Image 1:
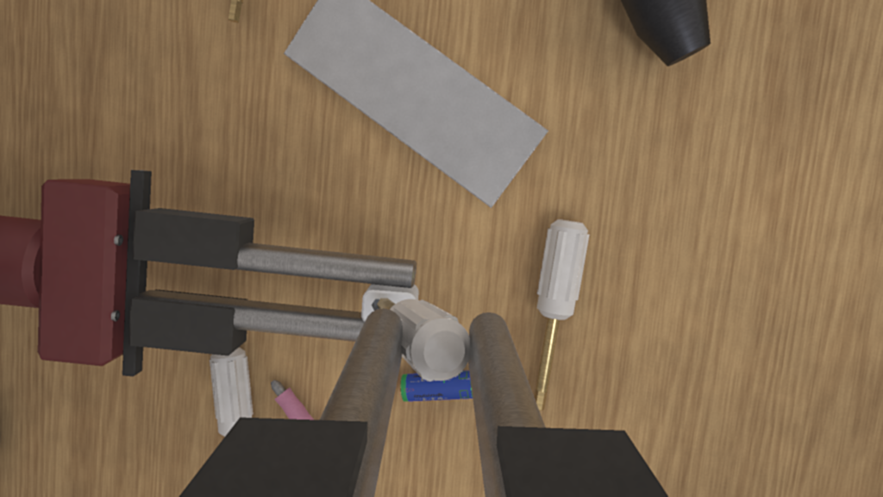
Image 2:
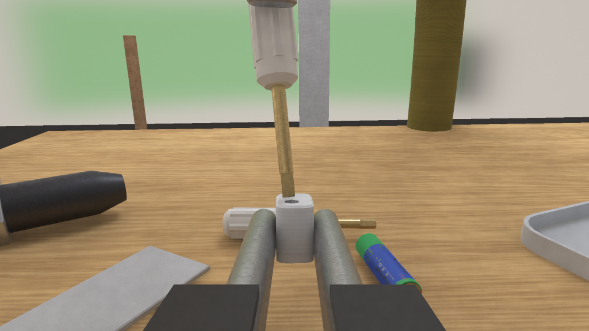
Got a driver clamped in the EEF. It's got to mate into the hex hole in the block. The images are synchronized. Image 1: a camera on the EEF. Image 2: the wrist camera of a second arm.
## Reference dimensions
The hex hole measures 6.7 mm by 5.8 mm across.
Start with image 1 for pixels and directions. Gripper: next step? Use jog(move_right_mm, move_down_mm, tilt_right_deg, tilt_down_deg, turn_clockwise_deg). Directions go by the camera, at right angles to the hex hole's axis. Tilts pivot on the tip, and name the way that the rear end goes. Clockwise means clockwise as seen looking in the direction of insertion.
jog(-2.3, 1.0, -16, 4, 3)
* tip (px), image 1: (383, 304)
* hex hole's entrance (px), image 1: (378, 305)
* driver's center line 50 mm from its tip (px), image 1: (408, 323)
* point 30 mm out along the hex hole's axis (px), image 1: (370, 322)
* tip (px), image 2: (288, 197)
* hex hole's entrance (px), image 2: (291, 201)
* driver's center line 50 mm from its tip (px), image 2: (277, 81)
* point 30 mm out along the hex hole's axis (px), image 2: (291, 128)
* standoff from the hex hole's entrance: 1.4 mm
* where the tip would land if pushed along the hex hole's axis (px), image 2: (288, 200)
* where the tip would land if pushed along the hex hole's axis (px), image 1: (384, 303)
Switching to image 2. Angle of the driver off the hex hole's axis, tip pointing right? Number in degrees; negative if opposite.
+5
